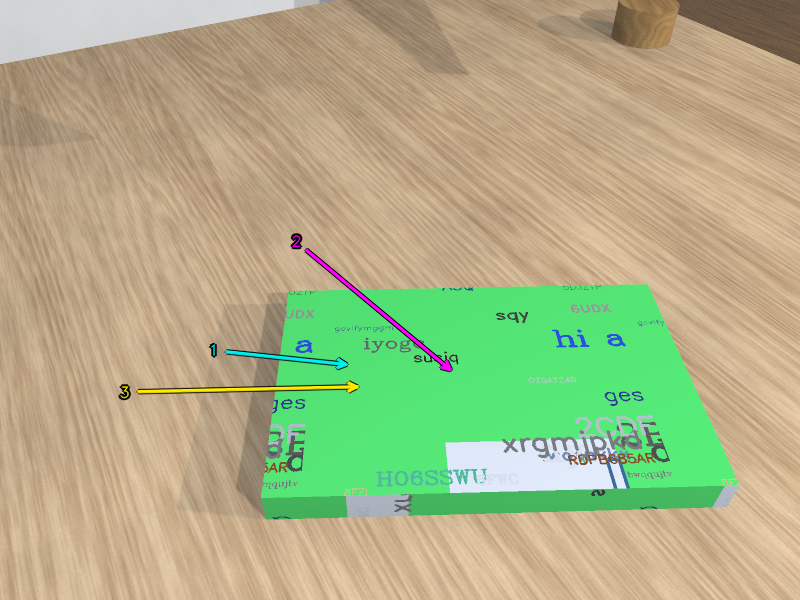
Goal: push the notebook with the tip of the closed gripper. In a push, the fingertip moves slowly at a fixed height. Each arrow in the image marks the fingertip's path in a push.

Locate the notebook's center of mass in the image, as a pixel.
(482, 386)
